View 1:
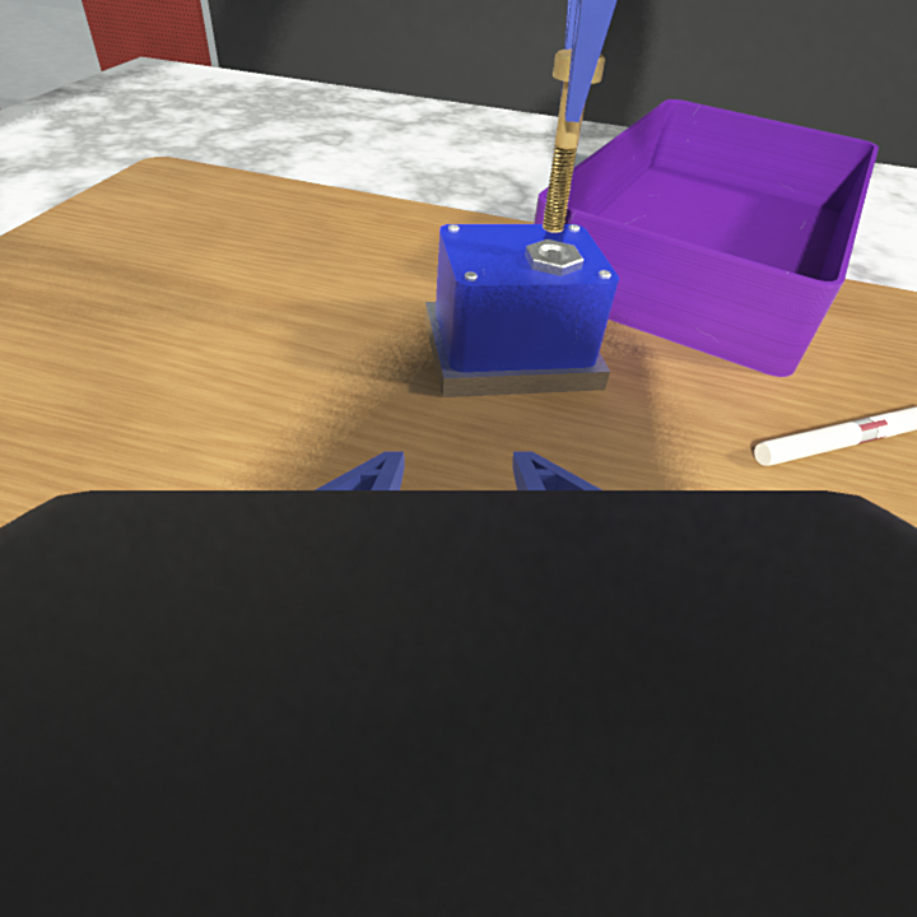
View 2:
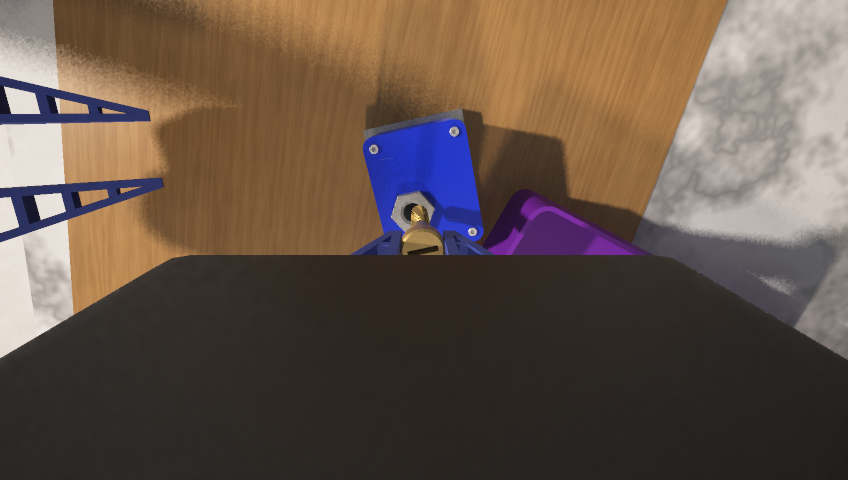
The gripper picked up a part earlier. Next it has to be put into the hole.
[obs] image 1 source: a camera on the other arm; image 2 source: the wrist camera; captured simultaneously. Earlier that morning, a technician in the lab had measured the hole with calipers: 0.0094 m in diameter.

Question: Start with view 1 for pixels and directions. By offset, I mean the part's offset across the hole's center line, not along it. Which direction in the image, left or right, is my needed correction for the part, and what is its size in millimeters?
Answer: Right, 2.3 mm

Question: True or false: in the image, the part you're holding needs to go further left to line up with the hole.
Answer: False

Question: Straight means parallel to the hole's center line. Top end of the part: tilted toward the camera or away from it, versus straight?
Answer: Away

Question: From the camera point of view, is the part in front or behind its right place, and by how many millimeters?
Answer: Behind, 2.9 mm

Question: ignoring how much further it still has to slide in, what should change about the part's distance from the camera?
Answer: make it closer
